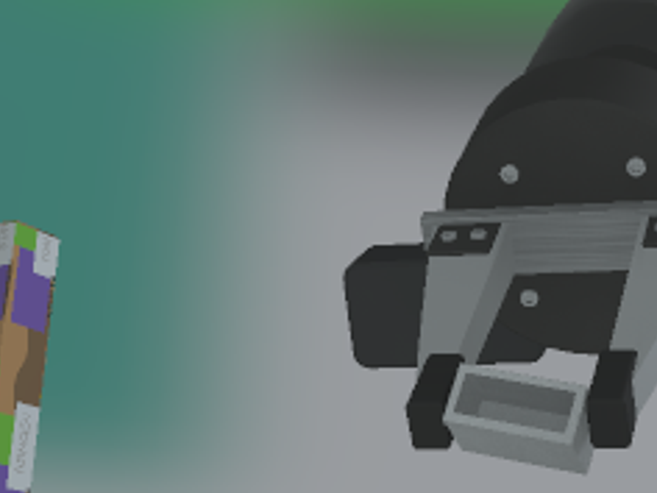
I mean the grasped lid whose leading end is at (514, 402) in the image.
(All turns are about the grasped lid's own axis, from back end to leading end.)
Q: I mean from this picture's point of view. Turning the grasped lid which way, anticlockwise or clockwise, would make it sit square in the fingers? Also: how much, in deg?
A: Anticlockwise, 12°
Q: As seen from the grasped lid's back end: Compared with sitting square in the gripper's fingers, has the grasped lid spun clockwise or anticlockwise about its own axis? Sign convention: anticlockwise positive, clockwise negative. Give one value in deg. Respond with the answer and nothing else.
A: 12
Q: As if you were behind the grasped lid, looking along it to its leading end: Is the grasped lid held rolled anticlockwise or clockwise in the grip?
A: Anticlockwise
